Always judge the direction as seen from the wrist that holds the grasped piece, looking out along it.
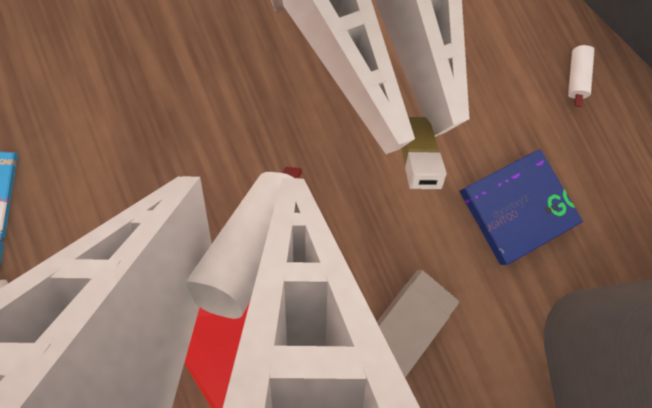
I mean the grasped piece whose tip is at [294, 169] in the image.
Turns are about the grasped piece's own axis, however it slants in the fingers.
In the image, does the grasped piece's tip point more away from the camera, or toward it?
Away

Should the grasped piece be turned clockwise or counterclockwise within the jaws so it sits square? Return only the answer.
Clockwise

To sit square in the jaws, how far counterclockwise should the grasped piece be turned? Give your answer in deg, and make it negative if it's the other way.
-12
